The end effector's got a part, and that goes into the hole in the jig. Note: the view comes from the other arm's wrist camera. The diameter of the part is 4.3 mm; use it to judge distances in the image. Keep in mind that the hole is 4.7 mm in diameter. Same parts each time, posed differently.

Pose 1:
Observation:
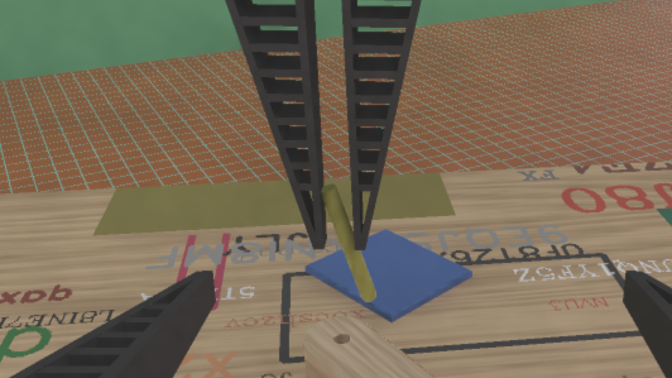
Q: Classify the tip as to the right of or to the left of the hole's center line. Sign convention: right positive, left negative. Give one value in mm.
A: 9

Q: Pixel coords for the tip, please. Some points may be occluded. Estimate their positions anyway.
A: (371, 300)

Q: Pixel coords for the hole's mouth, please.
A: (341, 338)

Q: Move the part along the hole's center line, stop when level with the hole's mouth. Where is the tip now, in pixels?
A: (372, 347)

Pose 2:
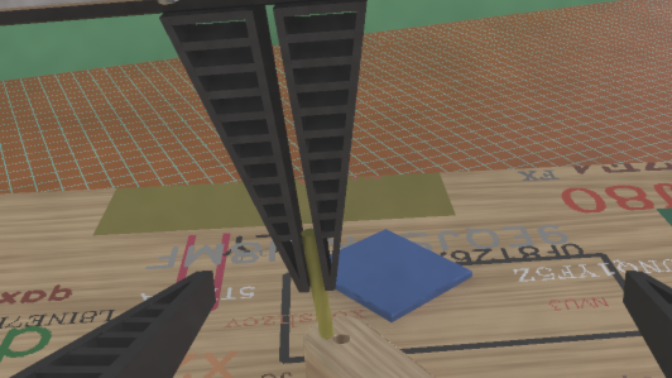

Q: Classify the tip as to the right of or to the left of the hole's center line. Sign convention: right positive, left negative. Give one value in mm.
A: -4

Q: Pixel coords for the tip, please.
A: (327, 337)

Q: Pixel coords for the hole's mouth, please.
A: (341, 338)

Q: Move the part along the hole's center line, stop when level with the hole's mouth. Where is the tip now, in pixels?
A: (327, 340)

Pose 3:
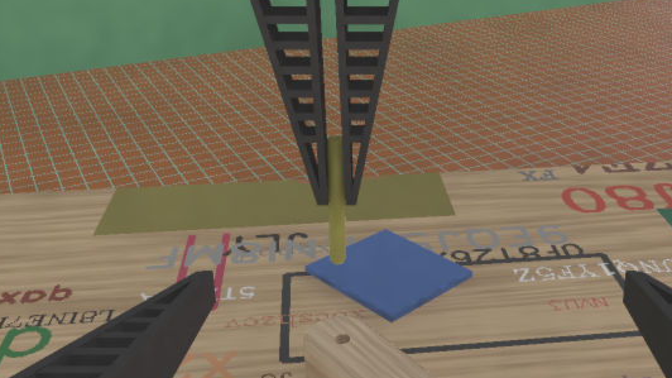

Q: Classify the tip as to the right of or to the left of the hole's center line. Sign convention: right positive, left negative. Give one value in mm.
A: 0

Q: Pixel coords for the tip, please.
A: (337, 263)

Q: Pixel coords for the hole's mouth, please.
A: (341, 338)

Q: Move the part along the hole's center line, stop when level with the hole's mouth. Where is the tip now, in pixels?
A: (342, 338)

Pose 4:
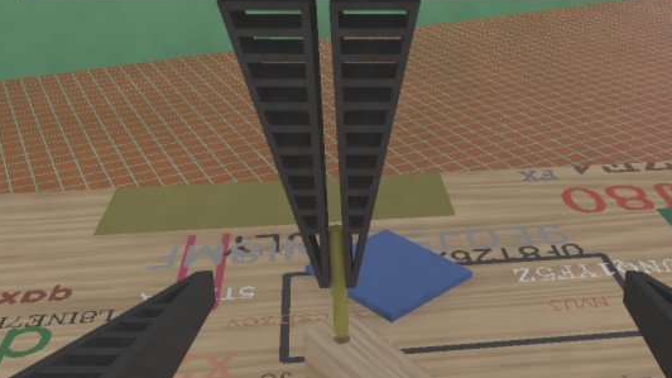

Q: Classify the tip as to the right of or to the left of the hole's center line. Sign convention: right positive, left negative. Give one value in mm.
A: 0

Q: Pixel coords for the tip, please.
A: (341, 336)

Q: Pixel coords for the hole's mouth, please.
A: (341, 338)

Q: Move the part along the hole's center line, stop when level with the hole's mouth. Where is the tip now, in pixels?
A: (341, 338)
